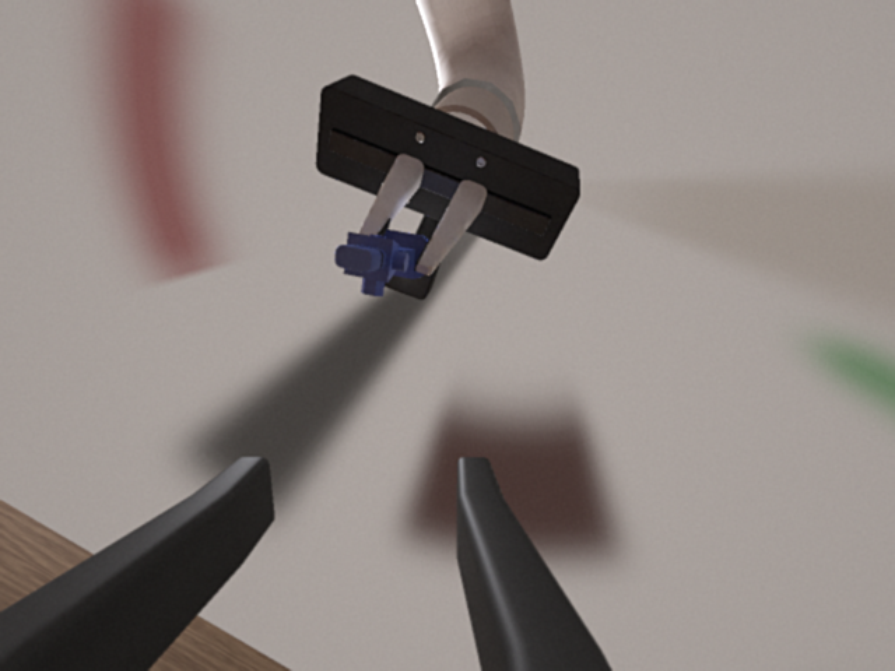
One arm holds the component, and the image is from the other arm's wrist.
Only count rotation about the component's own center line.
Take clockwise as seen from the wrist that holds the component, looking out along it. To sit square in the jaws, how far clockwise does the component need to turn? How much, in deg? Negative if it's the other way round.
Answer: -11
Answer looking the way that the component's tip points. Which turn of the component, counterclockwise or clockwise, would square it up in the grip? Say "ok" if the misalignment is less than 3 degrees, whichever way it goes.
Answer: Counterclockwise
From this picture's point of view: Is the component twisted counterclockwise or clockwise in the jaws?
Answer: Counterclockwise
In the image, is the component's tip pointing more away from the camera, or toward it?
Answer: Toward
